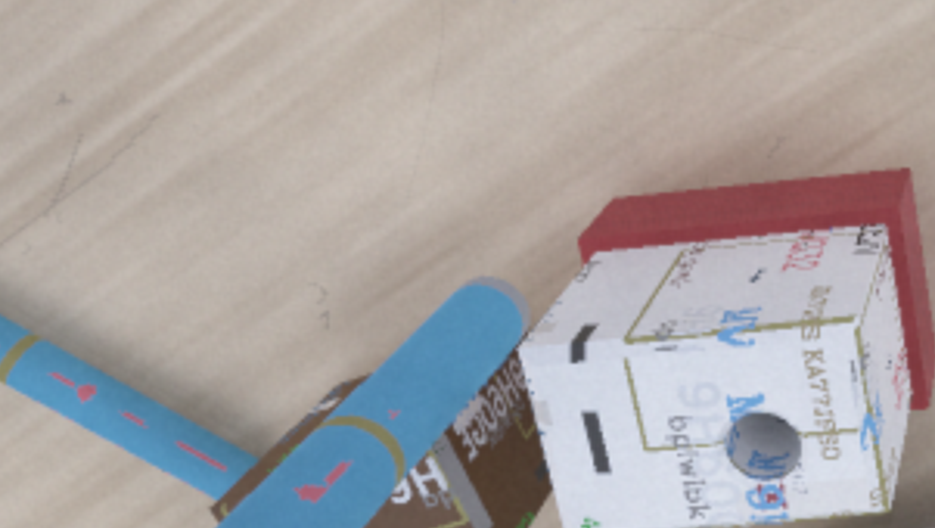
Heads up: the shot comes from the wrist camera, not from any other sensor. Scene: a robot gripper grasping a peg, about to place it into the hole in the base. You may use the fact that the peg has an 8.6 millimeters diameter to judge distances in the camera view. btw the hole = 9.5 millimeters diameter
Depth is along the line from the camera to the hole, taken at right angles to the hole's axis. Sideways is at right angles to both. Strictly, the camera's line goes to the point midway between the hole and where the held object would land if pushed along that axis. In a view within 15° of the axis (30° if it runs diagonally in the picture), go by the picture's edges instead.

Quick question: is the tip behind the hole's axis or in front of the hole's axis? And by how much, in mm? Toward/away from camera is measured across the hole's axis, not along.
4 mm in front
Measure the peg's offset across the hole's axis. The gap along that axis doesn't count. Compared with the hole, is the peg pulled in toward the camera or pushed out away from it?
Pulled in
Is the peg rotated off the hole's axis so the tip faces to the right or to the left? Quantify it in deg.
0 degrees
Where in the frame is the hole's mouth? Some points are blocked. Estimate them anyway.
[762, 450]
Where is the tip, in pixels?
[491, 312]
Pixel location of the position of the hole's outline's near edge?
[781, 421]
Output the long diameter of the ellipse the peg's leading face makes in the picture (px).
81
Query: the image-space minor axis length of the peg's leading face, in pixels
68
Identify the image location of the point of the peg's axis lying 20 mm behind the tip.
[418, 391]
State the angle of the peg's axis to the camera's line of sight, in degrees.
31
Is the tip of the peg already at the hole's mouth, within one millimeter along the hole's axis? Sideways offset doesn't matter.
no
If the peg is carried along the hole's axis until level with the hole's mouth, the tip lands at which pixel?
[521, 279]
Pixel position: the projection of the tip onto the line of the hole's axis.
[746, 491]
